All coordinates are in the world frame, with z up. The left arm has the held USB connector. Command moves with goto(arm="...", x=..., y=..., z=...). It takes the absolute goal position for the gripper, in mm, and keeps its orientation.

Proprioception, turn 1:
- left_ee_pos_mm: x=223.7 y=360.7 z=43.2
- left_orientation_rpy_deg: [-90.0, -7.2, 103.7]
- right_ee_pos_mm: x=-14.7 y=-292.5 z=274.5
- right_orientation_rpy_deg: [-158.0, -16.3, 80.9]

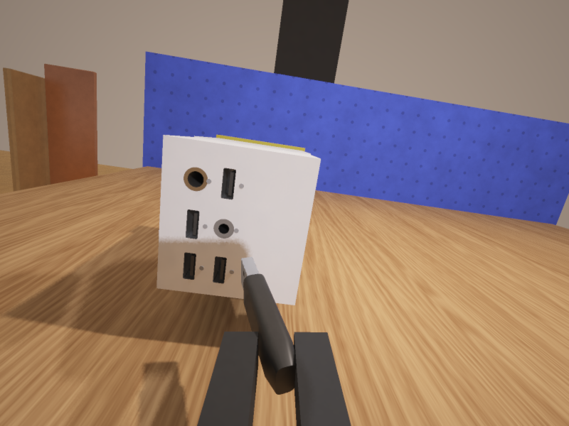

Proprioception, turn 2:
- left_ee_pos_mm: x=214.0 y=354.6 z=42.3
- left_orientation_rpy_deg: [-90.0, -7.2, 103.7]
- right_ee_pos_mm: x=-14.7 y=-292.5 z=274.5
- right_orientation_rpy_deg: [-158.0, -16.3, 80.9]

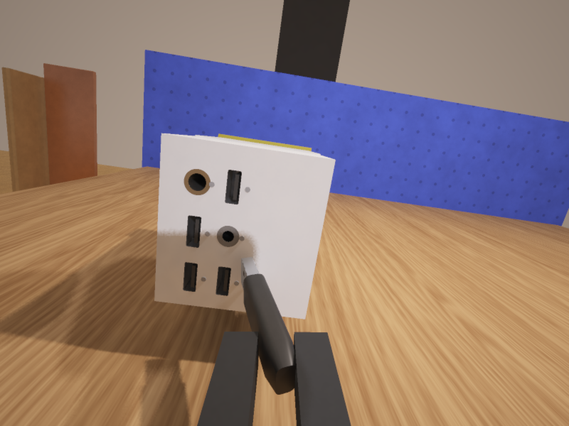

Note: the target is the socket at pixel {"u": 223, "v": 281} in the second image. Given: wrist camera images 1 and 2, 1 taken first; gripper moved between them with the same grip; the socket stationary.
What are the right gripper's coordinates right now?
x=-14.7 y=-292.5 z=274.5
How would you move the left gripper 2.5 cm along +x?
goto(arm="left", x=239.0, y=354.6, z=42.3)
